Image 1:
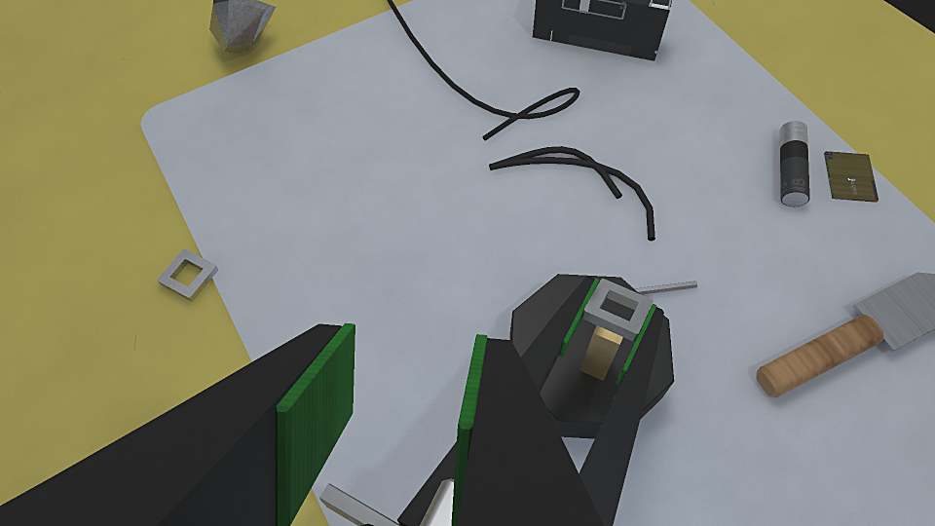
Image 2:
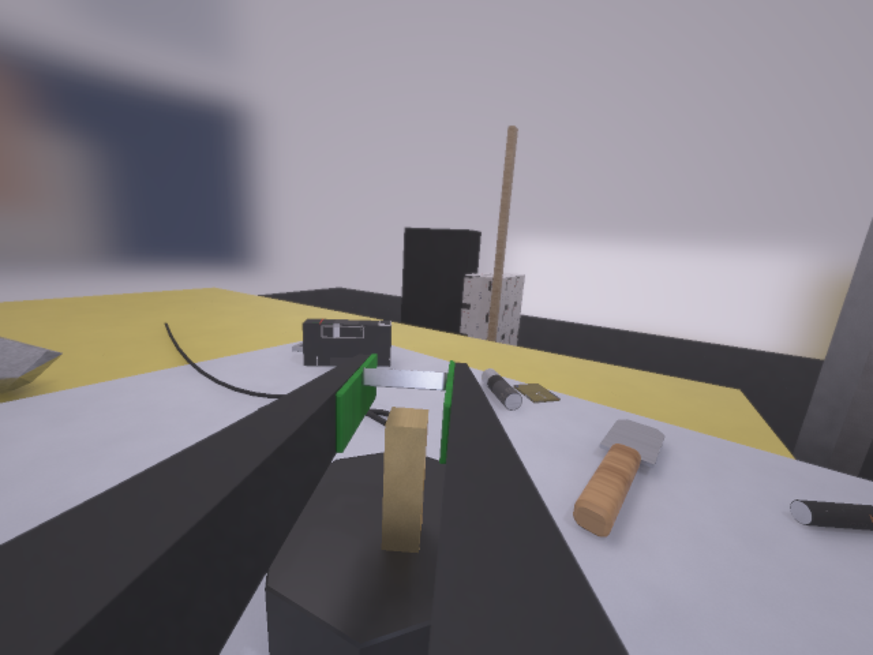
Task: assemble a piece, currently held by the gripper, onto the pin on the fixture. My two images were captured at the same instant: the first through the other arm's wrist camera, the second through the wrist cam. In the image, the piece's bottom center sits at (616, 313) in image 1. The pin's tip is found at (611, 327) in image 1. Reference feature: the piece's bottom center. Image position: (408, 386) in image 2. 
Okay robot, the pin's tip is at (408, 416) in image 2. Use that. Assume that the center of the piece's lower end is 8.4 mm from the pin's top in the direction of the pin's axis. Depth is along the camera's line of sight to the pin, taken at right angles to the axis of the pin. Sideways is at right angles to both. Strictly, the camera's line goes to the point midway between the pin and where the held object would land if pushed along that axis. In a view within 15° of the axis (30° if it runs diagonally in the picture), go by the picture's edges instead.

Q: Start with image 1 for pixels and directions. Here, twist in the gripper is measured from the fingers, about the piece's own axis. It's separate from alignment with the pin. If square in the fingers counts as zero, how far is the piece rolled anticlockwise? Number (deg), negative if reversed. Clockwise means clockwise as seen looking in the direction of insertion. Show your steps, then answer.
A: Across its bottom, its midline runs from (590, 301) to (642, 325)
Square in the fingers, that would run from (590, 301) to (642, 324)
So it's rolled about 0°
Answer: 0

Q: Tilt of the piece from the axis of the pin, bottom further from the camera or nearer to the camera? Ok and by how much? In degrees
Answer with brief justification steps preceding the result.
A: If it were straight, the piece would be seen about 28° from end-on
It's seen about 48° from end-on
Its tail end leans 48 - 28 = 20° further from the camera, so its bottom points nearer to the camera
Answer: nearer, 20 degrees

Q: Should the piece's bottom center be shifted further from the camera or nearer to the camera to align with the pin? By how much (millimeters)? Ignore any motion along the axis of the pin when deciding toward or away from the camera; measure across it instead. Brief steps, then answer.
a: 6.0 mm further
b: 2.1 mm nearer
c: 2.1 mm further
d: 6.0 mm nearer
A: Image 1: bottom at (616, 313), pin at (611, 327)
Image 2: bottom at (408, 386), pin at (408, 416)
Let g be the gap along the axis, d the offset away from image 1's camera, and s the offset to the right in image 1
s ≈ -0.4 mm
In image 1 it looks 5.7 mm out along the axis: 0.45 g + 0.89 d = 5.7
In image 2 it looks 8.5 mm out along the axis: 0.88 g + 0.47 d - 0.04 s = 8.5
Solving: g = 8.5 mm, d = 2.1 mm
Answer: b
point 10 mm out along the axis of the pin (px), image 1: (615, 316)
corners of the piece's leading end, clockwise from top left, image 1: (599, 286), (650, 308), (634, 342), (580, 318)
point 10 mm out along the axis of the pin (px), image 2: (409, 384)
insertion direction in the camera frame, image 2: [-0.06, 0.97, 0.23]
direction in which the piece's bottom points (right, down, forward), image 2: [-0.06, 0.99, -0.12]
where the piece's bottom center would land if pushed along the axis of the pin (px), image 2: (407, 413)
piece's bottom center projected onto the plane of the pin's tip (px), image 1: (612, 322)
